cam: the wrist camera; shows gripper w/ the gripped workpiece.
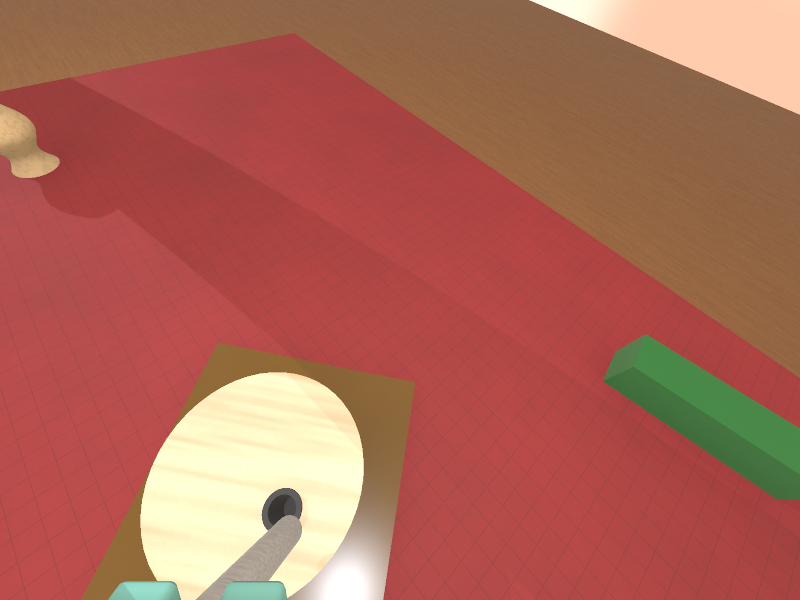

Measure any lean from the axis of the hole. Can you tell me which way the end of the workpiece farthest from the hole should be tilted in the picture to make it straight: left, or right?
Right

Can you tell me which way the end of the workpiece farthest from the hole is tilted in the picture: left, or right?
Left

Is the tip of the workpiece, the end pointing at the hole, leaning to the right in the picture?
Yes

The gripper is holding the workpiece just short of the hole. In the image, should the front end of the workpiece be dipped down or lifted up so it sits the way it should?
down

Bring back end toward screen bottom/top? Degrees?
Toward screen top, 13°

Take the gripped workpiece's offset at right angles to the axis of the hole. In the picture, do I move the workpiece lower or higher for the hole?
Move it higher in the picture.

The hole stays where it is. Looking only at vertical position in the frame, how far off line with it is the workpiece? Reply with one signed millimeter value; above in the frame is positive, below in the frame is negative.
-5 mm

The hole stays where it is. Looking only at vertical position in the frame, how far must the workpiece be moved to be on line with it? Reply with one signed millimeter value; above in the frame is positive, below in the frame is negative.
+5 mm

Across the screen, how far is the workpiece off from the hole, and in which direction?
4 mm to the right

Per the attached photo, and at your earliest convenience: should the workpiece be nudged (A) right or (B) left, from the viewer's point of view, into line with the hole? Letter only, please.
B
